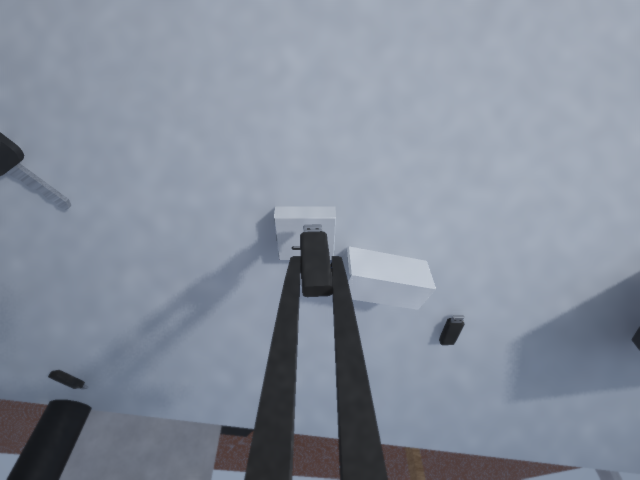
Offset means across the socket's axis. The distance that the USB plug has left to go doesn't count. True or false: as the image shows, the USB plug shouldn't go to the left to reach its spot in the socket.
False
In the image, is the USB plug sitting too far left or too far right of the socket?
Right
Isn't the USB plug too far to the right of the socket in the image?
Yes
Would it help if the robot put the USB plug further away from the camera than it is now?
Yes
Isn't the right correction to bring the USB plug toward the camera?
No
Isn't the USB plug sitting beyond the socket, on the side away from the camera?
No
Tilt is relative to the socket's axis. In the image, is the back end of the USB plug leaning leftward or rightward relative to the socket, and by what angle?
Rightward, 3.3°
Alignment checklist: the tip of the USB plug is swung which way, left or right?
left
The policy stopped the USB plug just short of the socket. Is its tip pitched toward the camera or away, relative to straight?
Its tip is pitched away from the camera.
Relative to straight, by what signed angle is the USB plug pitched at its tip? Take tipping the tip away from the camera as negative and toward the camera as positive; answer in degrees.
-1.8°
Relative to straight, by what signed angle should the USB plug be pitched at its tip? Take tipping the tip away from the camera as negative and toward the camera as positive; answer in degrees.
+1.8°
